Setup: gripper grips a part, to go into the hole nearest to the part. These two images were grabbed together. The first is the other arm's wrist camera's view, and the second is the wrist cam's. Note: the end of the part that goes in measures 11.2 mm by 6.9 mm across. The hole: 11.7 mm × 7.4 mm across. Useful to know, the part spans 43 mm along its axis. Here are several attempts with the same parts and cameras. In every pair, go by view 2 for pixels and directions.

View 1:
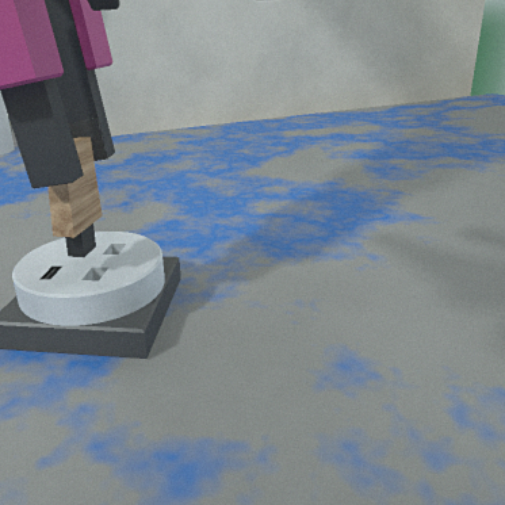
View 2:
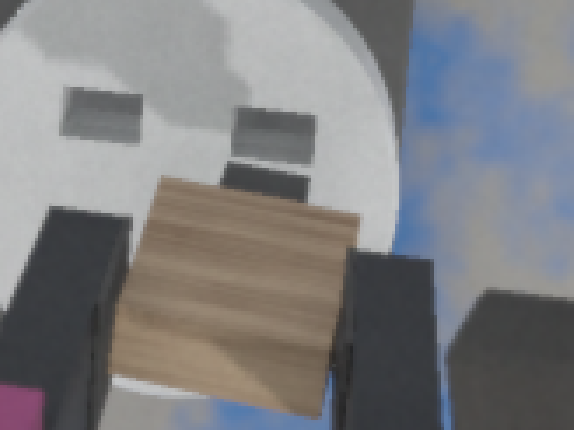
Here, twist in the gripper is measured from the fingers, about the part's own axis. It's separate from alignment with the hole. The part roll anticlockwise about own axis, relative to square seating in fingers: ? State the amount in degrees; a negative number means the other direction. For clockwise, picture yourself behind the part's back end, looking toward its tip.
-2.1
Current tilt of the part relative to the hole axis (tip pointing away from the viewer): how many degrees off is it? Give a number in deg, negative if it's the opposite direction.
0.7
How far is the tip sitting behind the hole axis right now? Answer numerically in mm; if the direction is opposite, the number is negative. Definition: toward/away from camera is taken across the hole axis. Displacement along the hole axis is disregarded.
4.0

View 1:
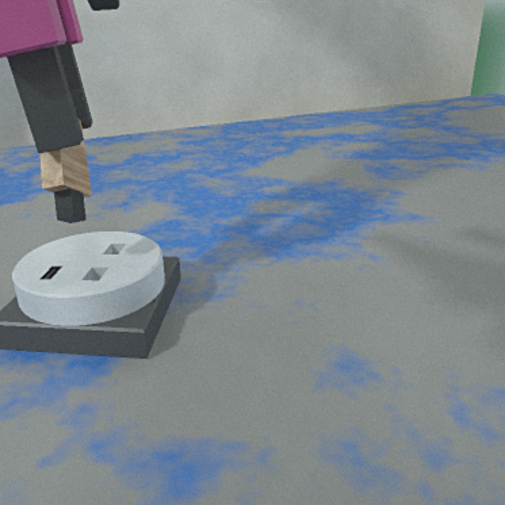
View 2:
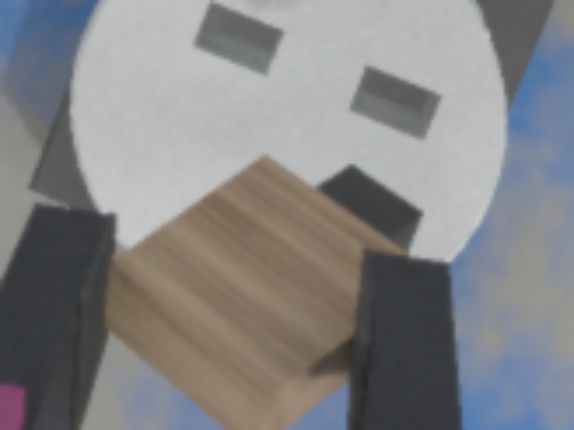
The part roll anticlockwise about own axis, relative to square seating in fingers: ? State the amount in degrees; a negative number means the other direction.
-14.0
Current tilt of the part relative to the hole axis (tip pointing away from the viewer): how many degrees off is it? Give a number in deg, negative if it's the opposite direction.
2.5
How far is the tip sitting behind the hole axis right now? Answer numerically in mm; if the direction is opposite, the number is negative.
5.6
